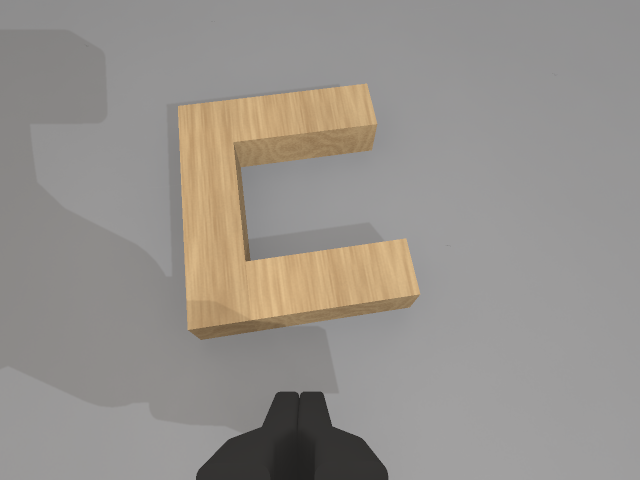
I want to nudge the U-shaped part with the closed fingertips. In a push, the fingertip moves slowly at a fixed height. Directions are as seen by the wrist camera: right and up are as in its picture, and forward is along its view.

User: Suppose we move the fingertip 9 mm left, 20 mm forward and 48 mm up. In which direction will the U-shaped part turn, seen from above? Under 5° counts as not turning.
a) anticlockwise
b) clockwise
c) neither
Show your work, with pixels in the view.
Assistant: The push goes from [299, 428] to [278, 272].
In the view, it goes mostly up.
The center of mass is at [271, 205]. Projected to the push's height, it's at [270, 200].
The push's line passes through the center of mass.
Pushing up, through the center of mass, slides it with almost no turn.
Answer: c
